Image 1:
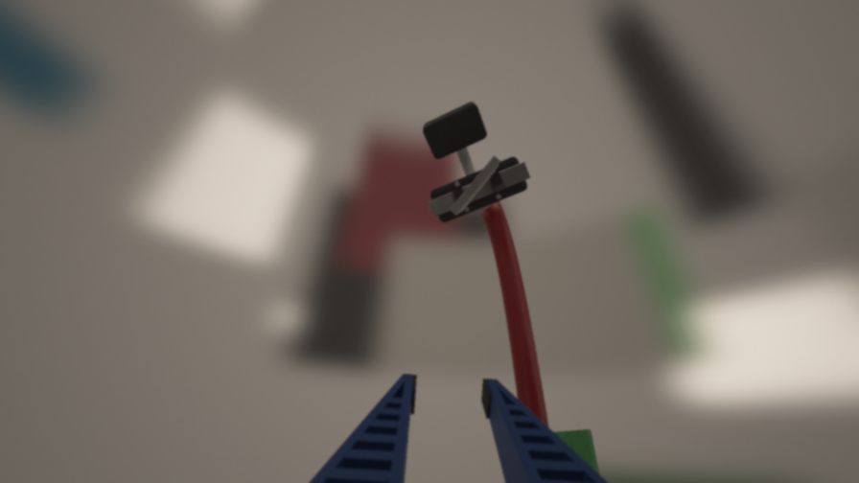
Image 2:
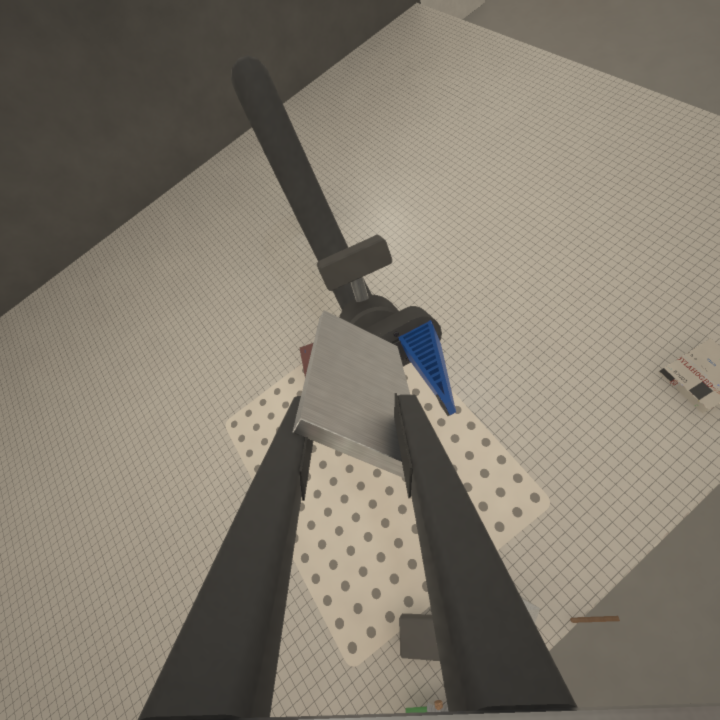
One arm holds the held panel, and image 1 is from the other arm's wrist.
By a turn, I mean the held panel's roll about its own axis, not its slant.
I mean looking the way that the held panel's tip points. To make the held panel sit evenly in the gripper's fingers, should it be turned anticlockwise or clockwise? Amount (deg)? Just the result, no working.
29° anticlockwise
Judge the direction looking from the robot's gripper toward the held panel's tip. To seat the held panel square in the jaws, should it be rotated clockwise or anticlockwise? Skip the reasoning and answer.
Anticlockwise
